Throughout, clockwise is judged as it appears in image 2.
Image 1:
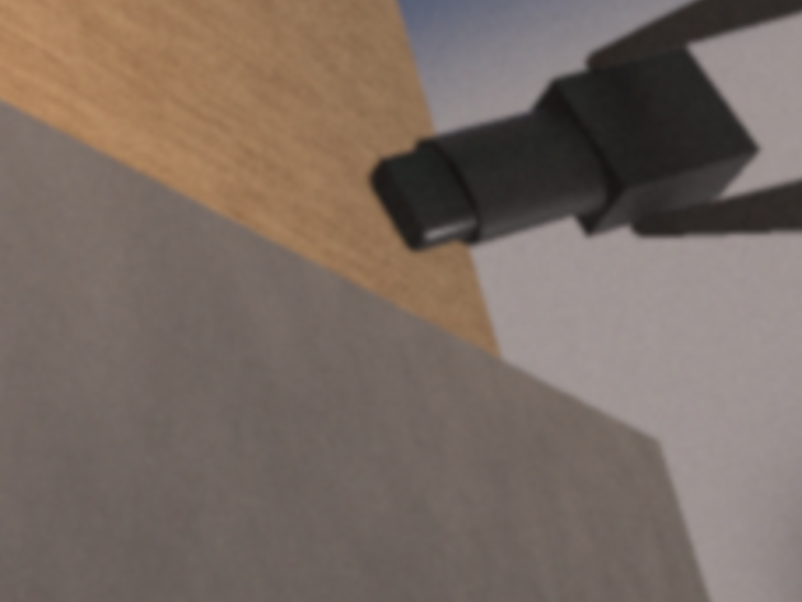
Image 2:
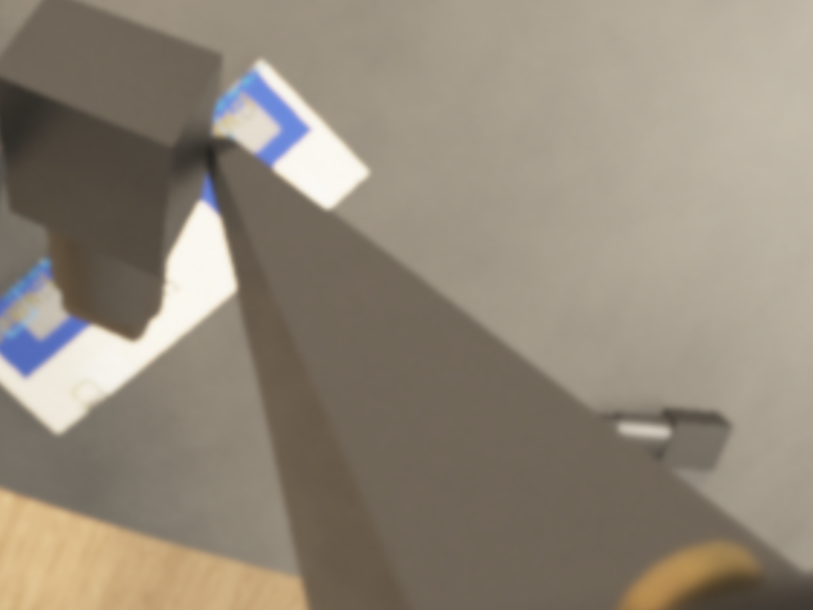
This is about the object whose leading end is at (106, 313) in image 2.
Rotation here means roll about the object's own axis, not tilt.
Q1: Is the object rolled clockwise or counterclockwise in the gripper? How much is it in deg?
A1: 26.6° clockwise
